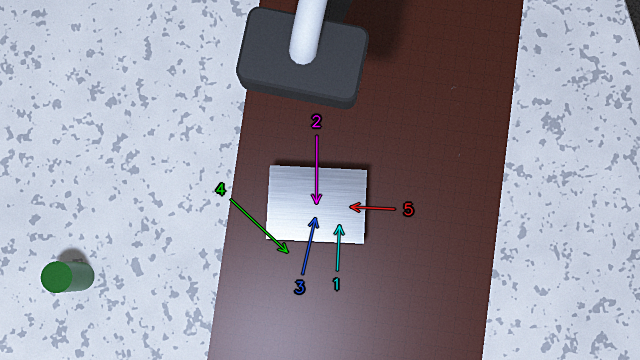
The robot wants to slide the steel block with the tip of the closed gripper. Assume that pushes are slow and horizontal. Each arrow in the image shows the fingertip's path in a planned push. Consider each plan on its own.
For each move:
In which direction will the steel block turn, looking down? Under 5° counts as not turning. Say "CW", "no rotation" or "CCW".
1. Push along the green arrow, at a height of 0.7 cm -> CCW
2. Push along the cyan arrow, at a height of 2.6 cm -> CCW
